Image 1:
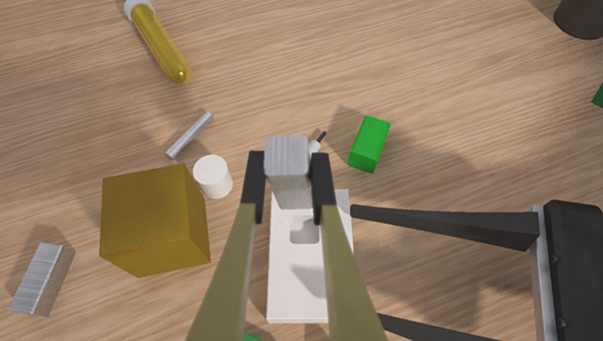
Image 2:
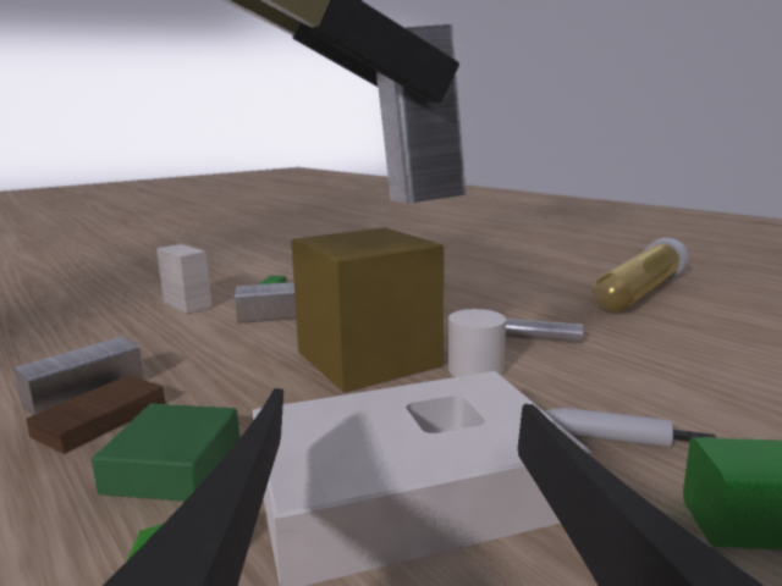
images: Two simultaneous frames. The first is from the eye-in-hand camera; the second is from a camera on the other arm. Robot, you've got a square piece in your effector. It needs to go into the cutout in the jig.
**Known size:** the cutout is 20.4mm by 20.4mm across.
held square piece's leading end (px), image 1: x=296, y=192
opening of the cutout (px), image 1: x=304, y=229
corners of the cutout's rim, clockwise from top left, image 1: x=289, y=215, x=319, y=215, x=319, y=243, x=289, y=243
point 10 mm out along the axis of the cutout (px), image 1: x=304, y=224
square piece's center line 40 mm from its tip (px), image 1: x=287, y=159
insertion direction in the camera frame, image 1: [0.01, 0.47, 0.88]
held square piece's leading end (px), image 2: x=427, y=197
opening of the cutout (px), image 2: x=444, y=413
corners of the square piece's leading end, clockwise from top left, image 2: x=388, y=200, x=444, y=191, x=469, y=194, x=408, y=203
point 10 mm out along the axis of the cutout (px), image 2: x=444, y=384
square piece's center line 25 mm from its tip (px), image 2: x=418, y=107
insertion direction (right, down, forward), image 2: [0.02, 0.96, 0.27]
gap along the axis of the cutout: 67.5 mm
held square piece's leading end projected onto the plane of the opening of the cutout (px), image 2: x=427, y=409
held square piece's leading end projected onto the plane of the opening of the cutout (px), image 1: x=298, y=234
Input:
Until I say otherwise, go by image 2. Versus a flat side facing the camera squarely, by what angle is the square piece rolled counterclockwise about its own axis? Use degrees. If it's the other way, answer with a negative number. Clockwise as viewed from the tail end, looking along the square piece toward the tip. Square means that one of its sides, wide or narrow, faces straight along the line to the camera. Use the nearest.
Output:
21
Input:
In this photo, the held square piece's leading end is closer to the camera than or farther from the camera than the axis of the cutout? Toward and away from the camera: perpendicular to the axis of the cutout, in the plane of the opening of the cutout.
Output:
farther
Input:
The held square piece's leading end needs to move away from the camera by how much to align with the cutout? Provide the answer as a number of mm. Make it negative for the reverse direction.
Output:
-2.6
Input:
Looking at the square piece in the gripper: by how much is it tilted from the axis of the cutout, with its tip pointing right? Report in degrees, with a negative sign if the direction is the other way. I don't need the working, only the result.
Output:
6
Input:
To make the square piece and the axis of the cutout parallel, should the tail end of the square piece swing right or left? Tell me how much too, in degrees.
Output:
right, 6°
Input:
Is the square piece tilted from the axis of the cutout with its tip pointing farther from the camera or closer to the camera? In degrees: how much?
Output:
closer, 2°
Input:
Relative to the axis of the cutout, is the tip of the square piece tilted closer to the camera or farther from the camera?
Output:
closer
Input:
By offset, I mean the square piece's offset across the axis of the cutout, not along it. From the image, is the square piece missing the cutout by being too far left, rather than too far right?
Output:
Yes
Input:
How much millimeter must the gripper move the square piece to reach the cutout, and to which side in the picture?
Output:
5.4 mm to the right
